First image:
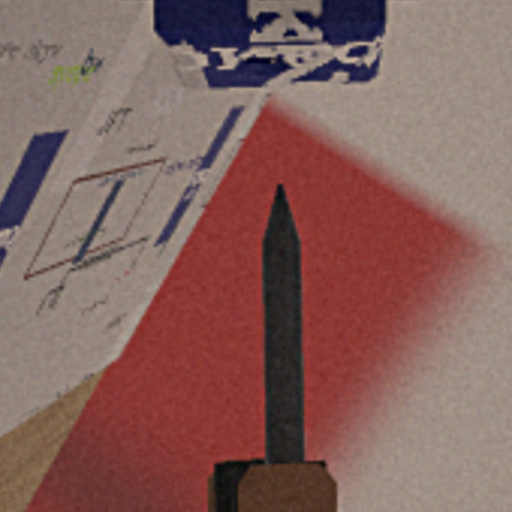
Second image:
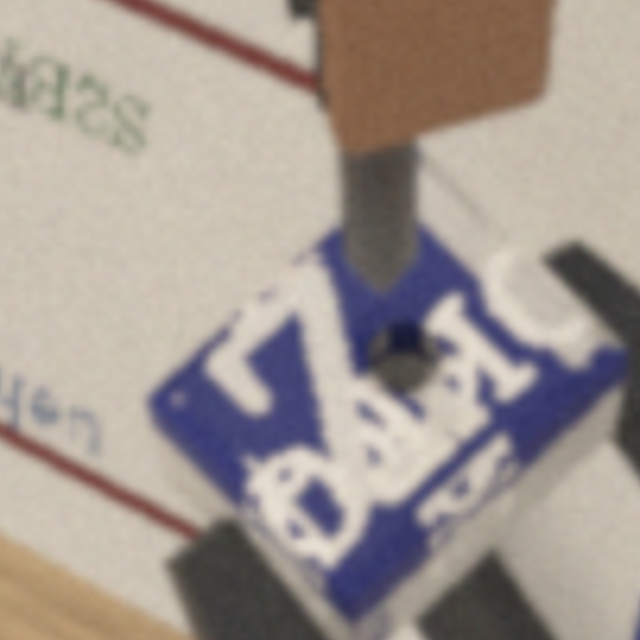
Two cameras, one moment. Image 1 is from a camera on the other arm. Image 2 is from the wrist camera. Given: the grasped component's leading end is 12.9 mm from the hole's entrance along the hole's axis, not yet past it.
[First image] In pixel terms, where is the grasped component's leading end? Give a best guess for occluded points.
(280, 184)
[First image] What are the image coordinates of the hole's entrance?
(261, 66)
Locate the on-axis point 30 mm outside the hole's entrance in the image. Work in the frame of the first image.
(267, 343)
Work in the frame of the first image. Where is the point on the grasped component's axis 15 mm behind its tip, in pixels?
(282, 323)
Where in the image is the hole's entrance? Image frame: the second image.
(404, 351)
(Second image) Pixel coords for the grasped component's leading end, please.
(382, 288)
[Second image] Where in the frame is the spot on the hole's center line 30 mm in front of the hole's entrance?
(403, 139)
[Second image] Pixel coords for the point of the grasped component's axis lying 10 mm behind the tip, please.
(379, 215)
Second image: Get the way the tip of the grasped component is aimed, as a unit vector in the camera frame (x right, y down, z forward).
[0.00, 0.21, 0.98]
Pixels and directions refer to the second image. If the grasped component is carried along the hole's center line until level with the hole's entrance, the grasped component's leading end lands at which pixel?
(384, 370)
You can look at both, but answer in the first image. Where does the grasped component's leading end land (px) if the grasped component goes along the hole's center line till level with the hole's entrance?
(277, 65)
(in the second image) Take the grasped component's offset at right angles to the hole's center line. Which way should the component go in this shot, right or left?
It should go right.
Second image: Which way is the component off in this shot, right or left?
It's off to the left.
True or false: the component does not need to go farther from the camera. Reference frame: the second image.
False
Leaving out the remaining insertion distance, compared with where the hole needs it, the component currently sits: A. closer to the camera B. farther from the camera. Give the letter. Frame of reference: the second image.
A
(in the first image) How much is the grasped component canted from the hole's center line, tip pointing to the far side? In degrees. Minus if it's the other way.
-0.6
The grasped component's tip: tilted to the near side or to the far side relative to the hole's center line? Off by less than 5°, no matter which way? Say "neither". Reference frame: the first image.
neither
